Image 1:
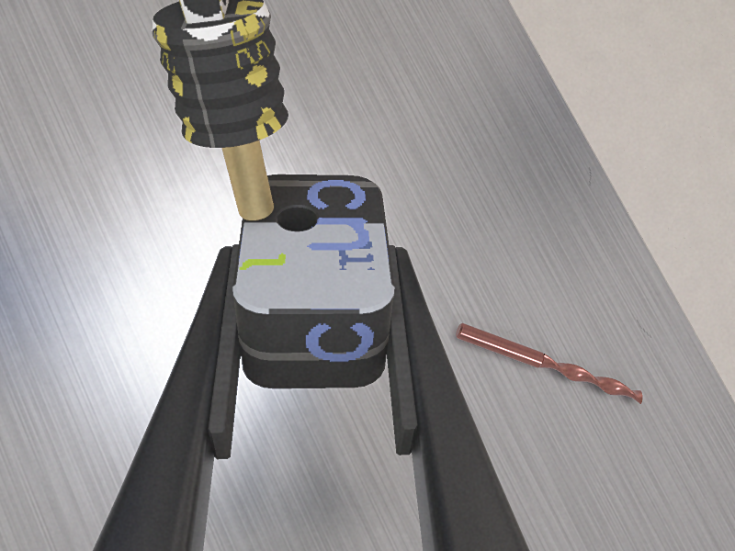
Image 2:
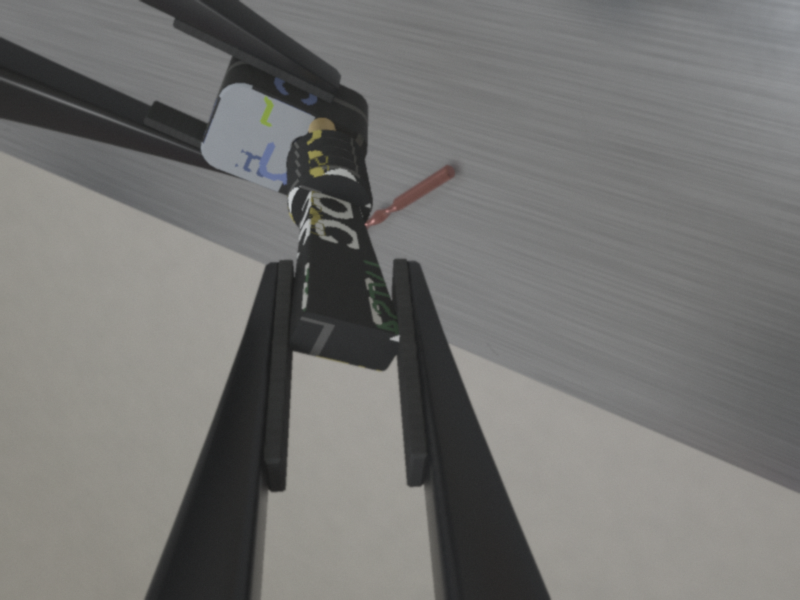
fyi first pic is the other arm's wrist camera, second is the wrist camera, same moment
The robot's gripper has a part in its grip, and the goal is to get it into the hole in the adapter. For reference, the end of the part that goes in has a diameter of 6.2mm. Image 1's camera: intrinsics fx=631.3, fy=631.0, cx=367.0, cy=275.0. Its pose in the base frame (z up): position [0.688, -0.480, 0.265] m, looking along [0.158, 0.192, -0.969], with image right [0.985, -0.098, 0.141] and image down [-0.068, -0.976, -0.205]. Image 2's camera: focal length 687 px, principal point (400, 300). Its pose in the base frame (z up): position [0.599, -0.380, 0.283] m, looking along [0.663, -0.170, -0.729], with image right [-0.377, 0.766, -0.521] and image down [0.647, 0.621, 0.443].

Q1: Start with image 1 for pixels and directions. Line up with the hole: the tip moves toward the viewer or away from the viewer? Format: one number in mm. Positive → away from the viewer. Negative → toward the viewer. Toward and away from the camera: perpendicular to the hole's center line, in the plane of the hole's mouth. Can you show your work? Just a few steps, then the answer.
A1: Image 1: tip at (256, 210), hole at (297, 217)
Image 2: tip at (321, 129), hole at (305, 149)
Let g be the gap along the axis, d the offset away from image 1's camera, and s the offset to the right in image 1
s ≈ -7.1 mm
In image 1 it looks 1.3 mm out along the axis: 0.79 g + 0.61 d + 0.02 s = 1.3
In image 2 it looks 3.1 mm across the axis (right is positive): 0.98 d - 0.2 s = 3.1
Solving: g = 0.5 mm, d = 1.7 mm
Answer: -1.7
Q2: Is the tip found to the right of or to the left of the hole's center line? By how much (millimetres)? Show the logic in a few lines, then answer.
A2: Tip at (256, 210), hole at (297, 217)
Gap along the axis ≈ 0.6 mm
Pushed straight in, it lands at (256, 213)
Its miss has a component of 40.4 px to the left
Scale that way ≈ 5.72 px/mm
Offset = 40.4 / 5.72 = 7.1 mm
Answer: 7.1 mm left
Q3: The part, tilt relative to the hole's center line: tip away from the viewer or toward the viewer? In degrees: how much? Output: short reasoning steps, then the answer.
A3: If it were straight, the part would be seen about 53° from end-on
It's seen about 58° from end-on
Its rear end leans 58 - 53 = 5° away from the viewer, so its tip points toward the viewer
Answer: 5° toward
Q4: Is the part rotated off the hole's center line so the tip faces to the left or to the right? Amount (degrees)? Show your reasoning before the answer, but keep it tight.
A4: Tip at (256, 210)
30 mm back along its center line: (215, 39)
If it were straight, that would be at (243, 43)
The difference has a component of 28.4 px to the left
At about 7.05 px/mm, that's 28.4 / 7.05 = 4.0 mm
Its rear end leans asin(4.0 / 30) = 8° that way, so its tip points to the right
Answer: 8° right
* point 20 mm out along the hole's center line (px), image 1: (295, 115)
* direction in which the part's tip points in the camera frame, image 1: [0.09, 0.77, 0.64]
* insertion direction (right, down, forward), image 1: [-0.06, 0.73, 0.68]
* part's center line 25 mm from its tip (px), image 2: (328, 184)
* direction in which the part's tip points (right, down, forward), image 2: [-0.14, -0.65, 0.75]
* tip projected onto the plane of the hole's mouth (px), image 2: (322, 128)
